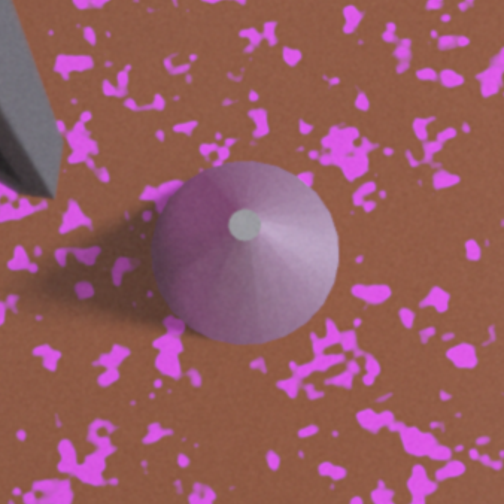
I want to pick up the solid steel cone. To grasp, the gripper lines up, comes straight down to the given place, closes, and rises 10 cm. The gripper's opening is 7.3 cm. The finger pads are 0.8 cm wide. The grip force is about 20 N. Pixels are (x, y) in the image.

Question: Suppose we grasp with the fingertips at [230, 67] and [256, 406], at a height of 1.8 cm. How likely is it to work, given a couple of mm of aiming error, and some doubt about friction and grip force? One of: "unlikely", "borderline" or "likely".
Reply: borderline
